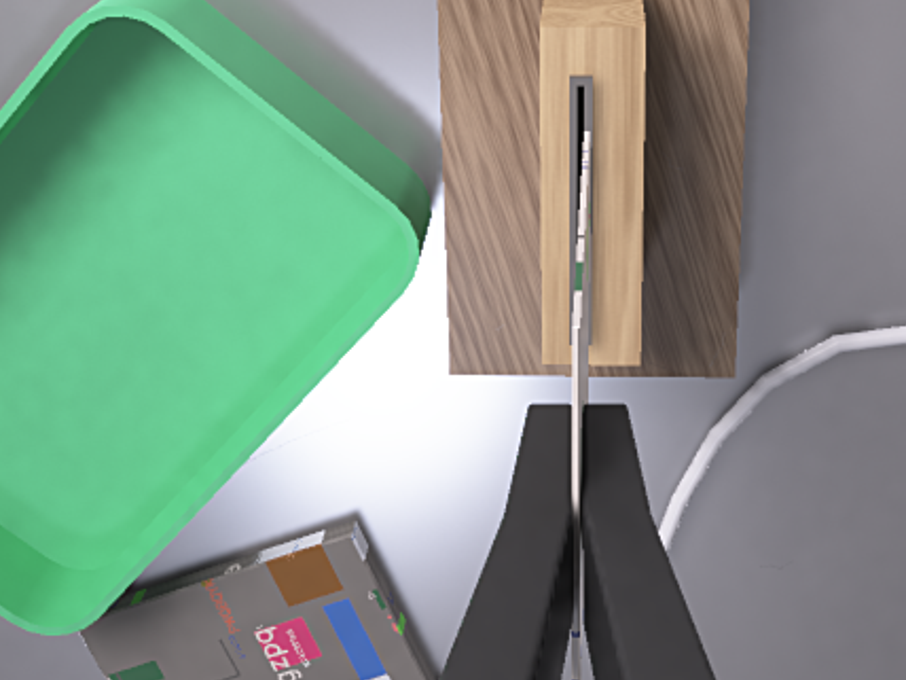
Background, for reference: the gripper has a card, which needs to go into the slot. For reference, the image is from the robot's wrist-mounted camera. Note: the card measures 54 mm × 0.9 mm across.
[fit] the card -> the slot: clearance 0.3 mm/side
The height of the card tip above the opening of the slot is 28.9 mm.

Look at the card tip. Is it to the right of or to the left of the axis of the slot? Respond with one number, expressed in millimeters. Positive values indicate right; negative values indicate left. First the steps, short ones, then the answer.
Tip at x=586, y=276, slot at x=580, y=215
Gap along the axis ≈ 28.9 mm
Pushed straight in, it lands at x=587, y=211
Its miss has a component of 6.9 px right
Scale that way ≈ 5.01 px/mm
Offset = 6.9 / 5.01 = 1.4 mm
So: 1.4

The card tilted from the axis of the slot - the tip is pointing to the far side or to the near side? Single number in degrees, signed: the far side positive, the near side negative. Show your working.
If it were straight, the card would be seen about 26° from end-on
It's seen about 21° from end-on
Its tail end leans 26 - 21 = 5° to the near side, so its tip points to the far side
So: 5
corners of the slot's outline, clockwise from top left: x=577, y=90, x=584, y=90, x=584, y=334, x=577, y=334
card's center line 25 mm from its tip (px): x=584, y=332
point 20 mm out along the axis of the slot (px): x=579, y=259
